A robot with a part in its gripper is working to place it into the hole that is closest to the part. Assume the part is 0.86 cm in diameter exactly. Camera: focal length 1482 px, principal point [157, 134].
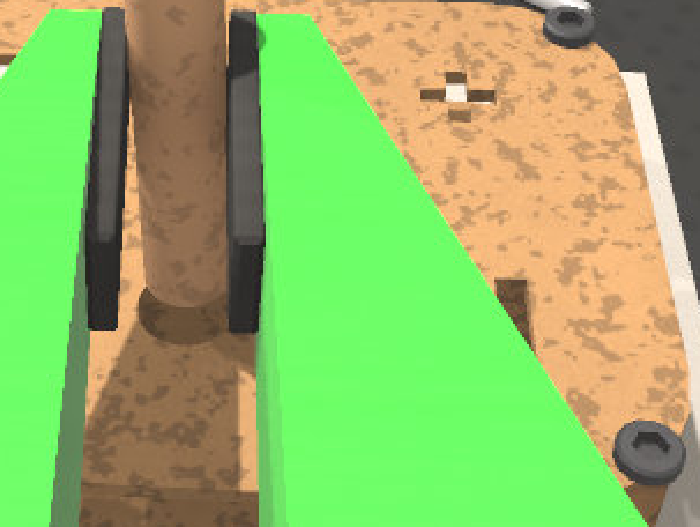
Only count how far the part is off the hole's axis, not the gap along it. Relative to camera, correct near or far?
Near
